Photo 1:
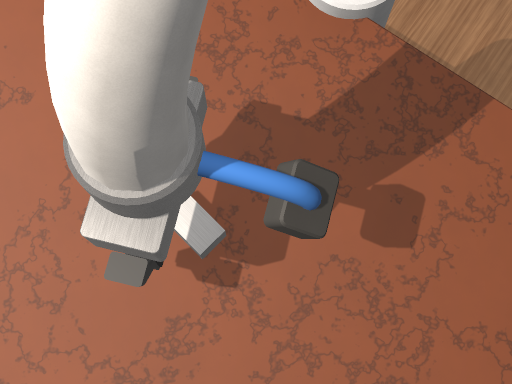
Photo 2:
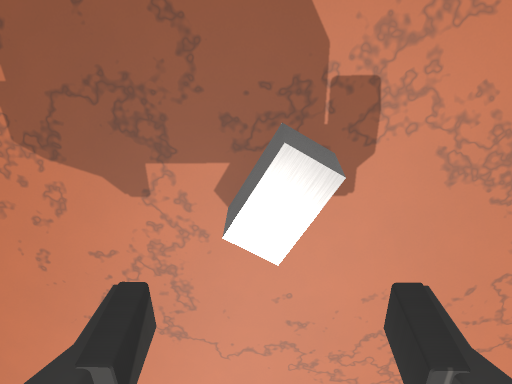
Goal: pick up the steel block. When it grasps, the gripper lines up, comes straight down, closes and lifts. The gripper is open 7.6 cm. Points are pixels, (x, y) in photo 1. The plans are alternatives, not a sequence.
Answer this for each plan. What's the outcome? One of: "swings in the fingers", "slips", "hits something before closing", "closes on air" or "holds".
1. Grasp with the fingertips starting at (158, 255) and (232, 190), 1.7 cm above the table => holds
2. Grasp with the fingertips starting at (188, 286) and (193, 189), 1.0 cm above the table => holds
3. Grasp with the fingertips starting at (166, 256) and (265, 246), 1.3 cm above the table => slips
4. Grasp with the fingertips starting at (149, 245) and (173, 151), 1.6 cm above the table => slips
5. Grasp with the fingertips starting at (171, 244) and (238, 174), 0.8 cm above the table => holds
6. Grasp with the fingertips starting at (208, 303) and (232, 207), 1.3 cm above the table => slips
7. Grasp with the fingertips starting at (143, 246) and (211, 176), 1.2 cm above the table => holds
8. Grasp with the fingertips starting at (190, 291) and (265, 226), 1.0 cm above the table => closes on air
